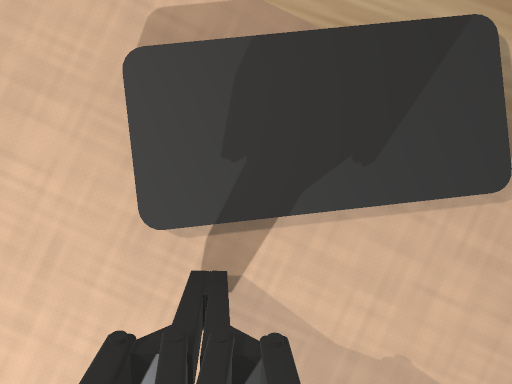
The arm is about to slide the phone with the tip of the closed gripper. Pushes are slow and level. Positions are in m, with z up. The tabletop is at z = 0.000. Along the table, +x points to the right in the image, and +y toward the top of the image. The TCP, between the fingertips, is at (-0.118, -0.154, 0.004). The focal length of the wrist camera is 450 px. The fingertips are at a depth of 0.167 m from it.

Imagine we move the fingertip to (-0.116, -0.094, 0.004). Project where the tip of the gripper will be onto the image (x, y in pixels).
(214, 124)

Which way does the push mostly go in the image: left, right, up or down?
up

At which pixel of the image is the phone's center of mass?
(318, 122)

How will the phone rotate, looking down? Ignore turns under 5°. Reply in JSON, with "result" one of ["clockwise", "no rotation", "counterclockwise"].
{"result": "clockwise"}
